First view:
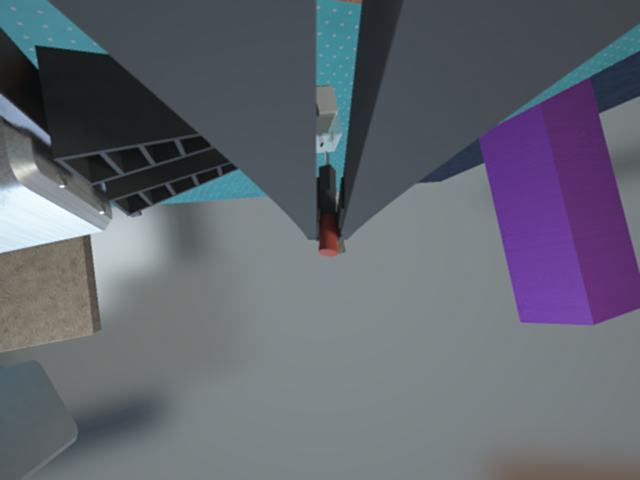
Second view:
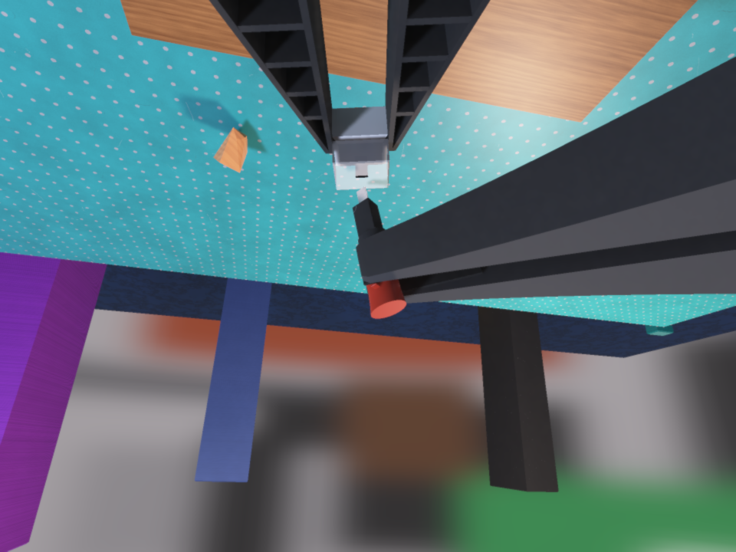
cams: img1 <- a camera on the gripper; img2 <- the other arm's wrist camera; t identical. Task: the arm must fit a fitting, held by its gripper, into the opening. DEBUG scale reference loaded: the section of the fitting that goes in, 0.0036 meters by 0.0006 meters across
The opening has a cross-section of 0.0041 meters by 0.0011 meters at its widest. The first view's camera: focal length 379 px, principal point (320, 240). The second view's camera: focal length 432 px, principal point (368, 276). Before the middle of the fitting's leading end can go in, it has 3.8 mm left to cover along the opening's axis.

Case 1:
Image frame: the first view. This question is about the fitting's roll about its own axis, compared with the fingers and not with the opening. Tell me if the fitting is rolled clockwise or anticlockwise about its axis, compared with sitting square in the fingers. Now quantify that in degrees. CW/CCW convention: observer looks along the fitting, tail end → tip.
Can't tell exactly from this view: probably between 8° anticlockwise and 37° anticlockwise. I'd look again from closer, or from another side.

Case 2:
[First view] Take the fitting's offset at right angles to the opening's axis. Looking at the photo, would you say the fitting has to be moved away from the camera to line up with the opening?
No

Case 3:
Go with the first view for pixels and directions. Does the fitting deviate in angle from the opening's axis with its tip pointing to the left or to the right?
right

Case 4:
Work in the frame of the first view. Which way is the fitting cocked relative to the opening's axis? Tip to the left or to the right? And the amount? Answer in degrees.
right, 9°

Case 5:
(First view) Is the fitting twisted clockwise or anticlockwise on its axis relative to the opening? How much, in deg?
Unclear from this view: somewhere between 10° anticlockwise and 39° anticlockwise. I'd look again from closer, or from another side.

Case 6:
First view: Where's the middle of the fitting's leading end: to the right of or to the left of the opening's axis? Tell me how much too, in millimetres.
right, 2 mm

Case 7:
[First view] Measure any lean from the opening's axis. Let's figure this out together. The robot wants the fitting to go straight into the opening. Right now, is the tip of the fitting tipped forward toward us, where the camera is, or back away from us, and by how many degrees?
Back away from us, 10 degrees.

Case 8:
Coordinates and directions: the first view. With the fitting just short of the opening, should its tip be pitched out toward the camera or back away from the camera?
Out toward the camera
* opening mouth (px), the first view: (321, 144)
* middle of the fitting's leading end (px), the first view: (327, 152)
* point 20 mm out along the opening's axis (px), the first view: (330, 188)
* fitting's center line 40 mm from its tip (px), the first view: (328, 239)
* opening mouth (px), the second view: (361, 176)
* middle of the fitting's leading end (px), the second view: (361, 189)
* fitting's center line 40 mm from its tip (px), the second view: (384, 291)
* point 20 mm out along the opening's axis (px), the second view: (364, 230)
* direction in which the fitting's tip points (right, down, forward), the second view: [-0.17, -0.82, 0.55]
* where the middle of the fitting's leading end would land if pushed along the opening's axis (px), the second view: (360, 179)
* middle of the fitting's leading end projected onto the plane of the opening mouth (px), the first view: (325, 144)

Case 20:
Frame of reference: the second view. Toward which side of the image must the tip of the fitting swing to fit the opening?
Right

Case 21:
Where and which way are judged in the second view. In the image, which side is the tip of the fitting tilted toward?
Left
